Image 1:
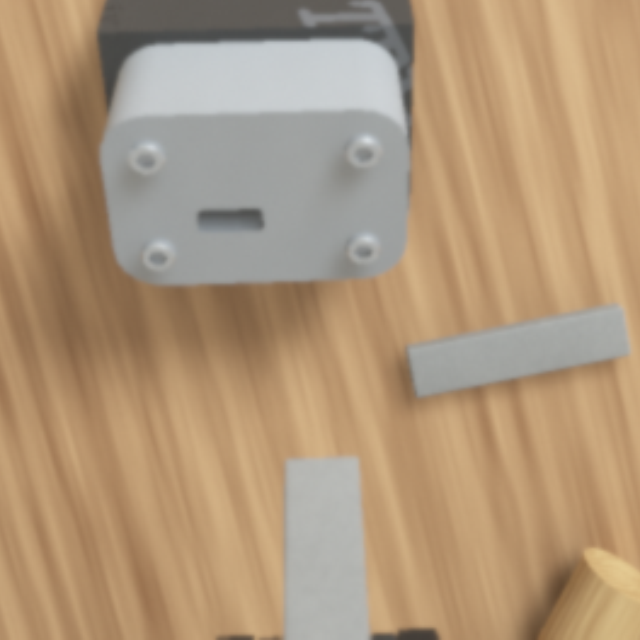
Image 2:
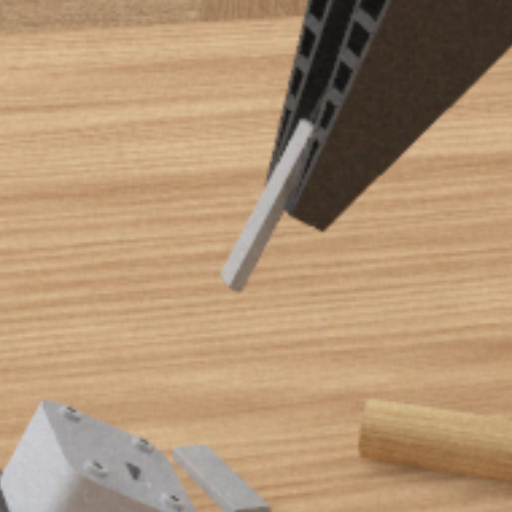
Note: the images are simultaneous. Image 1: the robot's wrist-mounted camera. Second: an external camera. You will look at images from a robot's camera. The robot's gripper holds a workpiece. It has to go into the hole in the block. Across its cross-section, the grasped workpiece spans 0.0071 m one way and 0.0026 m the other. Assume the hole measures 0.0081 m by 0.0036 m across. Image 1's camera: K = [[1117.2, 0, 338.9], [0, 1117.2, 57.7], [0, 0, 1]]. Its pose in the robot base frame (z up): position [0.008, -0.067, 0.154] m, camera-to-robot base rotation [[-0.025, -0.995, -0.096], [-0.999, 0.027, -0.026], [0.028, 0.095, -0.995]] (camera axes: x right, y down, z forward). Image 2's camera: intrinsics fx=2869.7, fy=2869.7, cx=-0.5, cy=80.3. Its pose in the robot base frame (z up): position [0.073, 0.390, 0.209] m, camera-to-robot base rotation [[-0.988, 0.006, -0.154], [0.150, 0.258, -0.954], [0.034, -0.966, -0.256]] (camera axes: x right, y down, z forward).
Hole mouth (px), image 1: [230, 220]
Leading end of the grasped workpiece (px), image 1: [321, 464]
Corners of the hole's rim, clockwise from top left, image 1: [195, 210], [262, 208], [264, 231], [197, 233]
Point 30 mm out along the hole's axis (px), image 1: [215, 414]
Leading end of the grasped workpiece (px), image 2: [229, 284]
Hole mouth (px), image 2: [137, 473]
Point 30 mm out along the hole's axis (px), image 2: [219, 322]
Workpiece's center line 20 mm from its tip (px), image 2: [283, 183]
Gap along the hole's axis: 35 mm
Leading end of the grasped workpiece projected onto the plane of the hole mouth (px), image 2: [137, 455]
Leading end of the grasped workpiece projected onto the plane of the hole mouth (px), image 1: [315, 233]

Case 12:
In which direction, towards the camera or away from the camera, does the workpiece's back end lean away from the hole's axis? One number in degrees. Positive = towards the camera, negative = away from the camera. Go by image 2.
0

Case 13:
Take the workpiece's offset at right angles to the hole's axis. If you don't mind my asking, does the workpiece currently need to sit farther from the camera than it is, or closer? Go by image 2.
closer

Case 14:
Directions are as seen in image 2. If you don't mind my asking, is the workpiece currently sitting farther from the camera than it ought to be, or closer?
farther

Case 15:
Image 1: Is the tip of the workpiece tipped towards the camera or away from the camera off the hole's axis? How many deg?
0°
